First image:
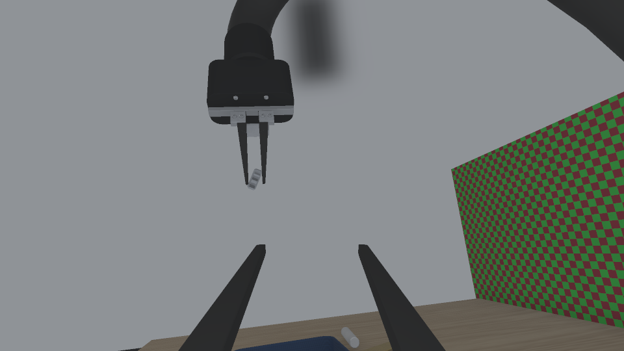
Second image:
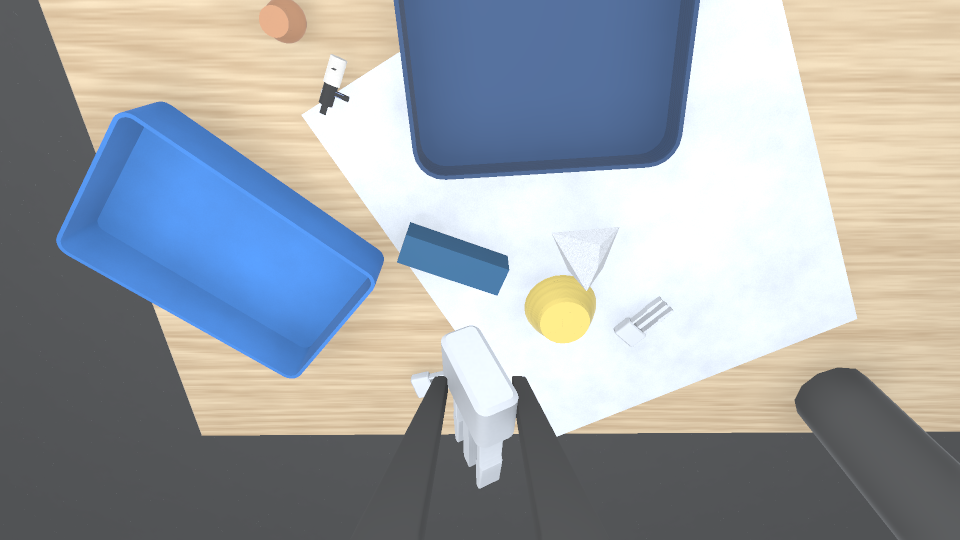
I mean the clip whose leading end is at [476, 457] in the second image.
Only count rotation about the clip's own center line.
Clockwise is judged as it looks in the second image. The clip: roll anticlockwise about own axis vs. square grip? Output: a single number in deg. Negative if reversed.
25.3
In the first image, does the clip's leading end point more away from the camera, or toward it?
Toward
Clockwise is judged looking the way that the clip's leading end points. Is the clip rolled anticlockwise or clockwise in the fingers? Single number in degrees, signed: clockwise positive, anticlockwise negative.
-25.3
